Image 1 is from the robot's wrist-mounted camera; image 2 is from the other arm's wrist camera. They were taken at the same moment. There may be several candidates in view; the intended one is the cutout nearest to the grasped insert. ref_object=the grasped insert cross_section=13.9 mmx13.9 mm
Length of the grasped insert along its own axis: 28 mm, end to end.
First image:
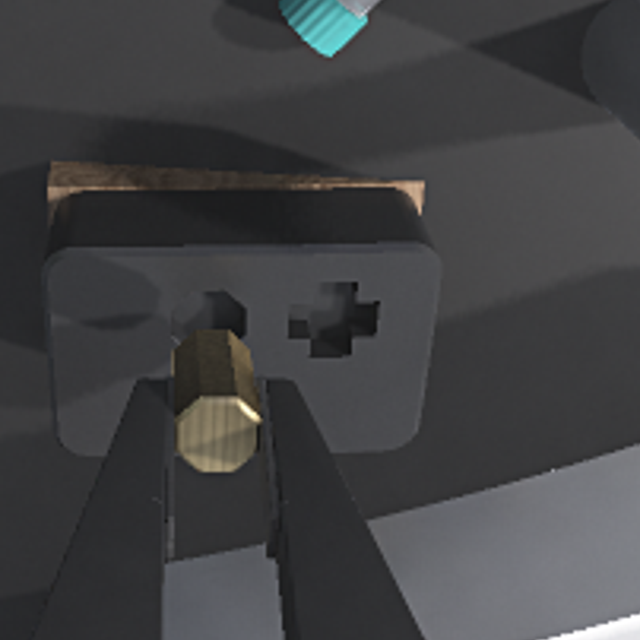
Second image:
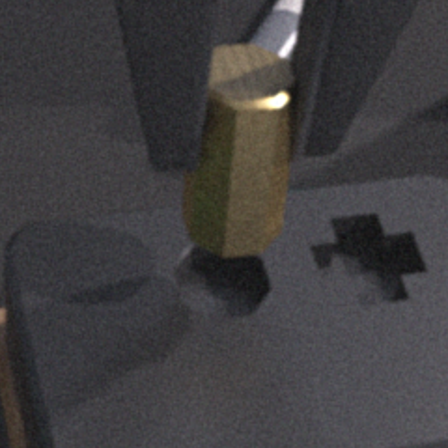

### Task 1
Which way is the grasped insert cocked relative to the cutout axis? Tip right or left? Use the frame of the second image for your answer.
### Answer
right

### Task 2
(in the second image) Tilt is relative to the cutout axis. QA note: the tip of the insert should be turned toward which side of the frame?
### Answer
Left

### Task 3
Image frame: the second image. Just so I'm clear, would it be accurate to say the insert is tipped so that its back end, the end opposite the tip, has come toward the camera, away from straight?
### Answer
No

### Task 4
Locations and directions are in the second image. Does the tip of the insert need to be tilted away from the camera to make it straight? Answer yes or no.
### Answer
yes
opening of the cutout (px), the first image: [208, 323]
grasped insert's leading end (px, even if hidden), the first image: [210, 362]
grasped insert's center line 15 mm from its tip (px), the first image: [214, 399]
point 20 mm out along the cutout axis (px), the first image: [212, 384]
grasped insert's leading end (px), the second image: [231, 227]
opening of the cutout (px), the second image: [221, 278]
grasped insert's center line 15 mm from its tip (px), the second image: [239, 148]
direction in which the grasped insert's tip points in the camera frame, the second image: [-0.11, 0.69, 0.72]
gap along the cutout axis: 13.1 mm
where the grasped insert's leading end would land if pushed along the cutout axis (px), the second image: [221, 278]
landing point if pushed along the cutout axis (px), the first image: [208, 322]
